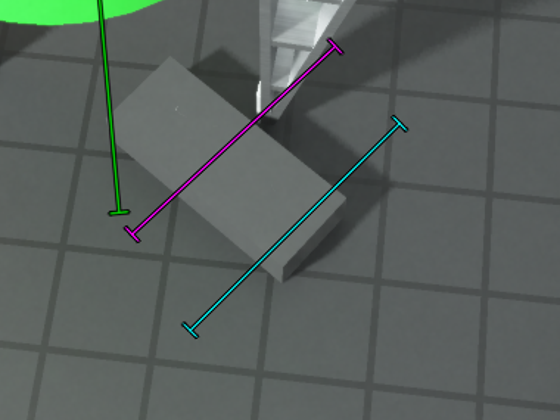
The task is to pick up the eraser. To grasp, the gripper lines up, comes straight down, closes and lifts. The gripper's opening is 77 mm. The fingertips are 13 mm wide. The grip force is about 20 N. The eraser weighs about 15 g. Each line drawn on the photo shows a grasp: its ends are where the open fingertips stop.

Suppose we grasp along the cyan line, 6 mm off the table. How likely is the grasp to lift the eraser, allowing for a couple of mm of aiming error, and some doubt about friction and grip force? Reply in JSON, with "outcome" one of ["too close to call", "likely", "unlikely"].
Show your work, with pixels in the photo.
Open fingertips: [190, 330] and [399, 123]
Way in: clear.
The fingers overlap it by 7 mm from their tips.
Width at the pads: 24 mm
Once gripped, the pads press on it head-on.
Weight: about 15 g
Center of mass: [225, 167], 25 mm horizontally from the middle of where it's gripped
The pads can hold that.
Answer: {"outcome": "likely"}
